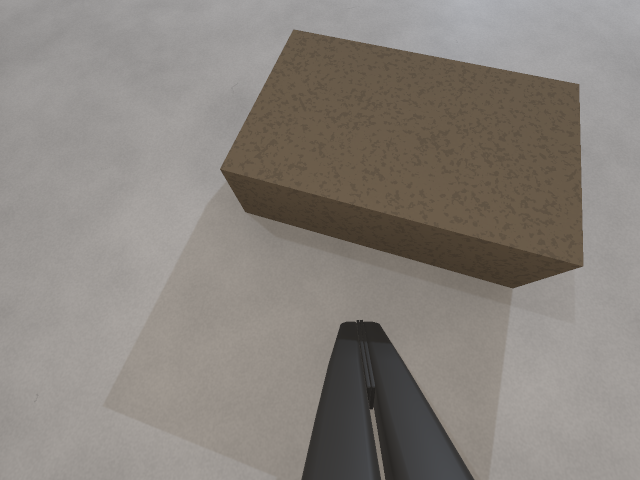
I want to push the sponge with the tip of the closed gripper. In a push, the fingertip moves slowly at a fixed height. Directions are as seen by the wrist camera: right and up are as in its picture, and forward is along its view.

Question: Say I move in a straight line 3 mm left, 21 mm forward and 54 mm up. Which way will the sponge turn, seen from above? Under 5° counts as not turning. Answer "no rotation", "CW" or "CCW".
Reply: CW

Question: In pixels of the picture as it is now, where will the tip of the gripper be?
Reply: [343, 164]

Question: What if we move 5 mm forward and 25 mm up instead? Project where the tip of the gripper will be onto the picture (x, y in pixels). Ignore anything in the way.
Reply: [356, 245]
